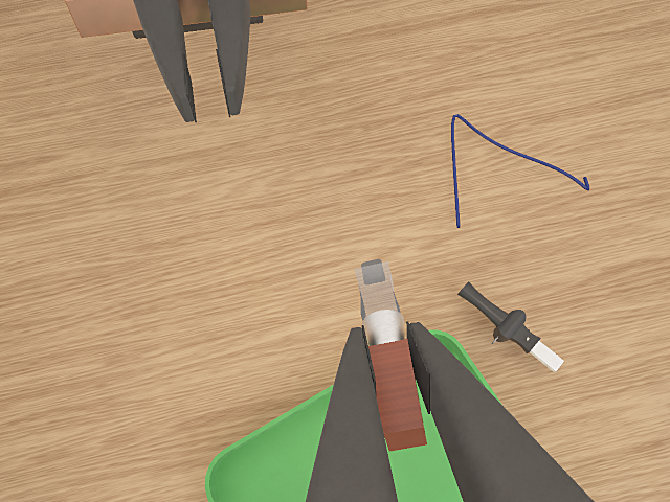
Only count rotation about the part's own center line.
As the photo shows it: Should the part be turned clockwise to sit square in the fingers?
yes
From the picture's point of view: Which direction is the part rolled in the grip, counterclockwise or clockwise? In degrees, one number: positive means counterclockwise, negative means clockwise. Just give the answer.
10
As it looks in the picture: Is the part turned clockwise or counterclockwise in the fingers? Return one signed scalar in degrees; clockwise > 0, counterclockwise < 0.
-10
